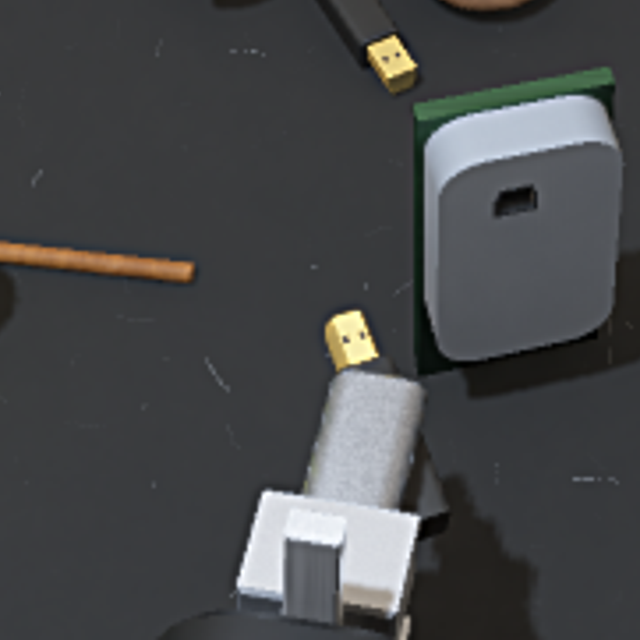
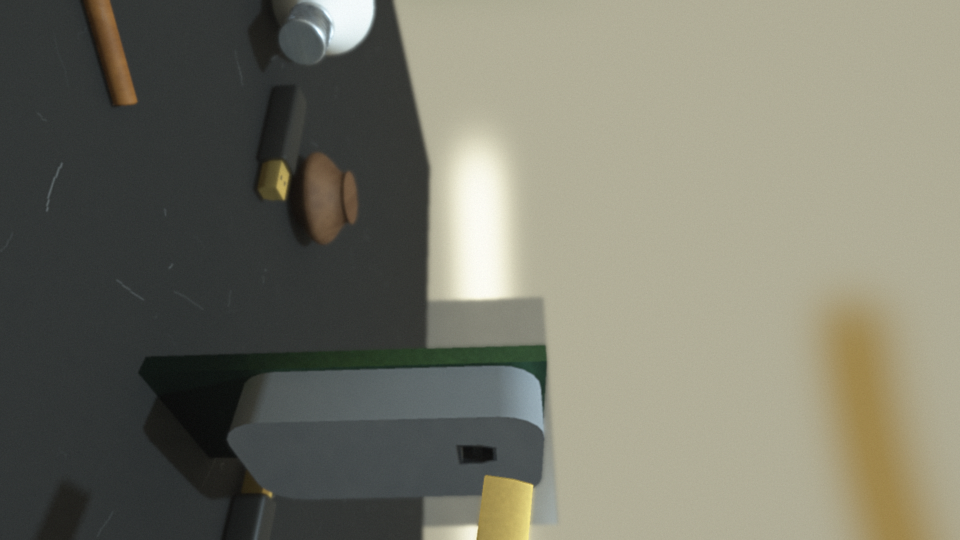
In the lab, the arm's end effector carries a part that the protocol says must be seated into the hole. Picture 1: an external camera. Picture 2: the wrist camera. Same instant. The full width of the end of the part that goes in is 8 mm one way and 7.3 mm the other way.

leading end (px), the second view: (508, 485)
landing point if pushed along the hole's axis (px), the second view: (503, 345)
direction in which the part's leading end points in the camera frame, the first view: [-0.40, -0.76, 0.51]
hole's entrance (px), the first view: (515, 200)
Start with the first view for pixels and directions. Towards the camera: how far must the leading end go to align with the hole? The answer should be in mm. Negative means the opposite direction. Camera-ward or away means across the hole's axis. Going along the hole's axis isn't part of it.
-14.0
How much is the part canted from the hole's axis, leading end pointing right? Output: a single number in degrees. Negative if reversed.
-5
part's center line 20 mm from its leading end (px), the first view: (376, 406)
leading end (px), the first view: (344, 321)
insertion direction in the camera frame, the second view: [0.00, -0.72, 0.69]
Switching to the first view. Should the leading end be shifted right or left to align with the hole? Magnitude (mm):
41.4 mm right
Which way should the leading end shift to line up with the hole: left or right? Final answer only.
right
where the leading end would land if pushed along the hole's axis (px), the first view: (317, 220)
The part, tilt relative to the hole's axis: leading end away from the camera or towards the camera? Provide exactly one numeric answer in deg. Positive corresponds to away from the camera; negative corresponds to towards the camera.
-9
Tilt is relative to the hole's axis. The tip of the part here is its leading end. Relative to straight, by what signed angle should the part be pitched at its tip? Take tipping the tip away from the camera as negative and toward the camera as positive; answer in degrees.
-9°
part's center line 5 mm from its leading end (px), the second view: (504, 520)
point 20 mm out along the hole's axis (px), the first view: (539, 273)
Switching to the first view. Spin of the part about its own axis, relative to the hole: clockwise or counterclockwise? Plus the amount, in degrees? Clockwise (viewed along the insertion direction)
3° clockwise
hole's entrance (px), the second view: (477, 454)
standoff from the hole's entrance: 26.6 mm
